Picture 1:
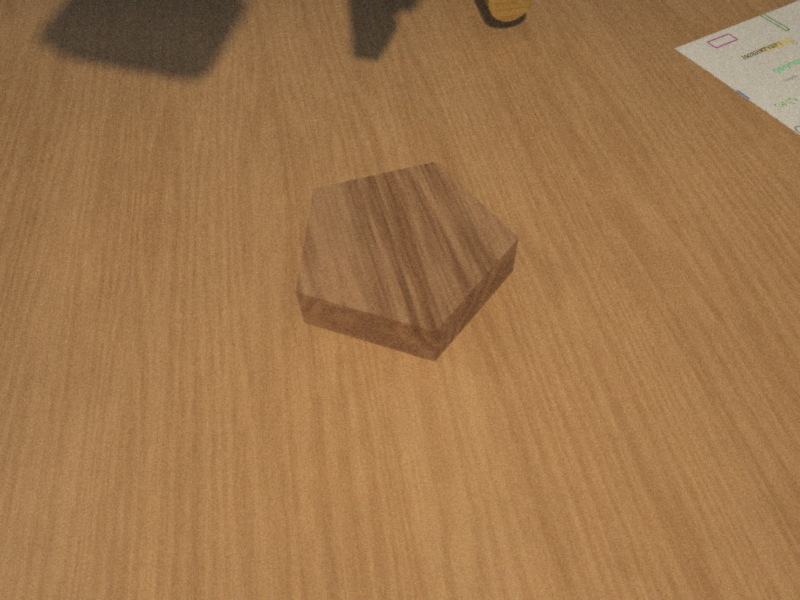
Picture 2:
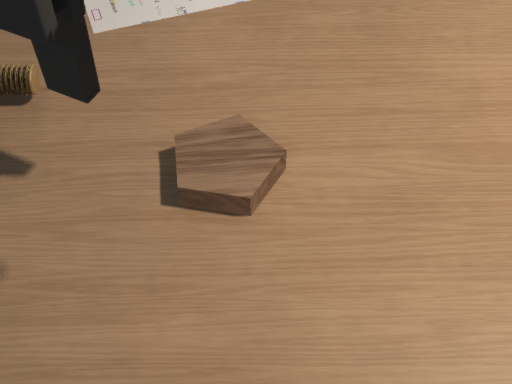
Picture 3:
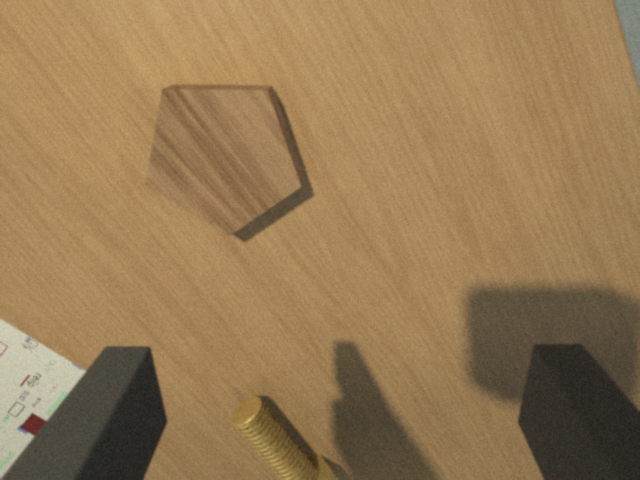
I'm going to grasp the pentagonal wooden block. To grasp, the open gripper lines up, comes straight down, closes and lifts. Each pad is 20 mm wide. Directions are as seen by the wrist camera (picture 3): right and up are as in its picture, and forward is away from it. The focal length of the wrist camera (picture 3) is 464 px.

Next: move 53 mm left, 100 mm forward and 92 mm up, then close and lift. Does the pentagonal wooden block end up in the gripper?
Yes
